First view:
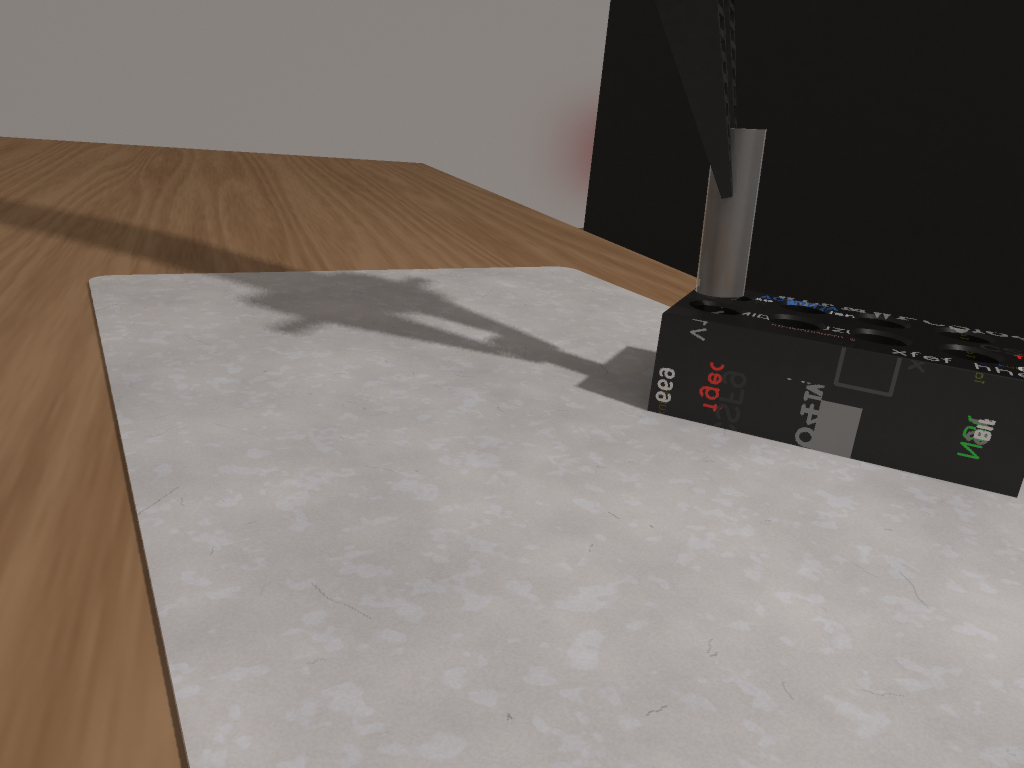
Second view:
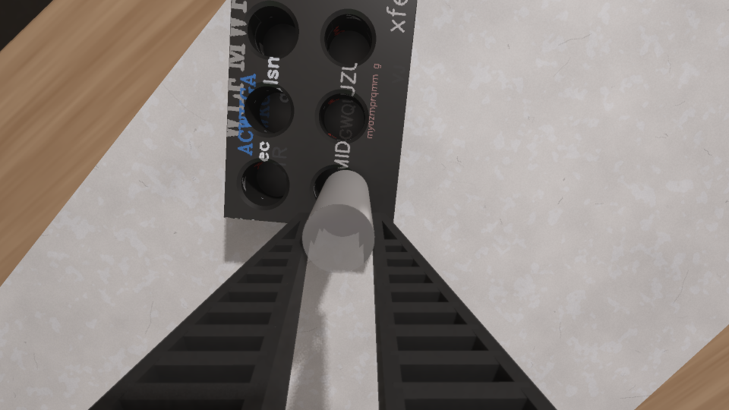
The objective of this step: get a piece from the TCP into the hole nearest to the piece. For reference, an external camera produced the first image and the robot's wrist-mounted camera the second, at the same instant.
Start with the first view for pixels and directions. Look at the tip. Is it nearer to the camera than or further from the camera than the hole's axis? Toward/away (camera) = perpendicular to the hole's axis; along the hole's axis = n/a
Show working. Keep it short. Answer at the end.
Tip at [719, 294], hole at [717, 307]
Gap along the axis ≈ 6.5 mm
Pushed straight in, it lands at [716, 309]
Its miss has a component of 2.4 px nearer to the camera
Scale that way ≈ 0.5 px/mm
Offset = 2.4 / 0.5 = 4.8 mm
=> nearer
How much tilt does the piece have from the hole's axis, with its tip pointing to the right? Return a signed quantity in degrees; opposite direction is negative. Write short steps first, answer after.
Tip at [719, 294]
50 mm back along its center line: [734, 172]
If it were straight, that would be at [741, 173]
The difference has a component of 6.3 px to the left
At about 2.56 px/mm, that's 6.3 / 2.56 = 2.5 mm
Its tail end leans asin(2.5 / 50) = 3° that way, so its tip points to the right
=> 3
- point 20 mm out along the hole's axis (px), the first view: [725, 261]
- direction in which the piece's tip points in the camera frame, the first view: [-0.04, 0.95, 0.32]
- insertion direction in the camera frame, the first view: [-0.09, 0.94, 0.33]
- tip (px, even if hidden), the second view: [345, 192]
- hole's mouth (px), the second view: [335, 190]
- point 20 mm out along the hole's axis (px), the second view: [333, 197]
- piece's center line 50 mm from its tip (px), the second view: [341, 222]
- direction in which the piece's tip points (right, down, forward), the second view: [-0.02, -0.22, 0.97]
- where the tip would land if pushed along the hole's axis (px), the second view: [346, 190]
